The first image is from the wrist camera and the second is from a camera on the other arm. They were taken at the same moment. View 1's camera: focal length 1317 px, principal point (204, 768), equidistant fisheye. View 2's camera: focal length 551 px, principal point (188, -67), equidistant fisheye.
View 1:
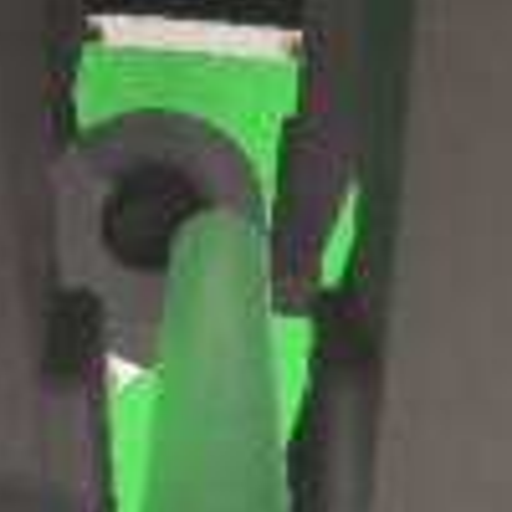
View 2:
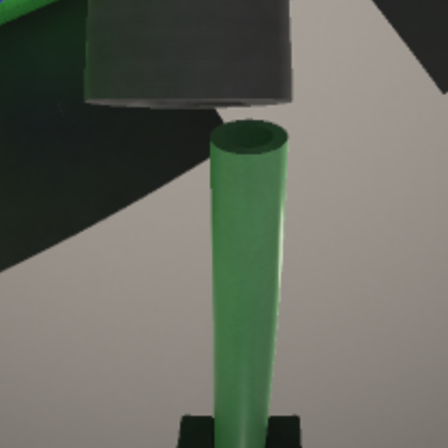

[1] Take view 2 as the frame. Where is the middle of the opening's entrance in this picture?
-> (188, 104)

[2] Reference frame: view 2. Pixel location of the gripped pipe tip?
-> (248, 136)

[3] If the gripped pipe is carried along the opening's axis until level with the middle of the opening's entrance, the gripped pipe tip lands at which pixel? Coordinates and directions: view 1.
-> (219, 260)

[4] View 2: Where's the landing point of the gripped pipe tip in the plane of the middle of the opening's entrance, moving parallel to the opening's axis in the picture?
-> (248, 105)

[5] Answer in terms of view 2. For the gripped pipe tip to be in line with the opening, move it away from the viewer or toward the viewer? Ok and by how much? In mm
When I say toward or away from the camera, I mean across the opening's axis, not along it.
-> 4.9 mm toward

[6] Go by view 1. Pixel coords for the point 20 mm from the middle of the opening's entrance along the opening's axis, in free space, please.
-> (143, 176)

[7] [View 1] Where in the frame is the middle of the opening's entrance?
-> (152, 215)

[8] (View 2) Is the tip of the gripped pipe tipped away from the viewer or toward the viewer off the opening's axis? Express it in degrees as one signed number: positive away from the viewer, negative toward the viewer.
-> -26.6

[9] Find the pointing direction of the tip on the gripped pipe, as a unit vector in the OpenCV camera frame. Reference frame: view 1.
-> [0.01, -0.64, 0.77]

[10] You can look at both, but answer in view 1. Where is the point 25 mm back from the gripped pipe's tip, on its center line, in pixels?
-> (217, 335)

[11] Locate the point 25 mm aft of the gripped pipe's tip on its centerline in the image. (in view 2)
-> (246, 278)

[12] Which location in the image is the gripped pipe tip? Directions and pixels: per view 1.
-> (219, 254)

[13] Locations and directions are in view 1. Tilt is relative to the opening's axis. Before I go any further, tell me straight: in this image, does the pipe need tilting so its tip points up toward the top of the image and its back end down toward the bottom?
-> No

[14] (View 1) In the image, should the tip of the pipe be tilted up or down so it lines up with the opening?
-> down

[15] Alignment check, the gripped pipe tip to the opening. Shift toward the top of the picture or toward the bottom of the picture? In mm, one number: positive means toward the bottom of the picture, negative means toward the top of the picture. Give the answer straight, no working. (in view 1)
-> -5.2

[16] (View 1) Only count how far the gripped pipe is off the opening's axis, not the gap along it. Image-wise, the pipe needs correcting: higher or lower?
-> Higher
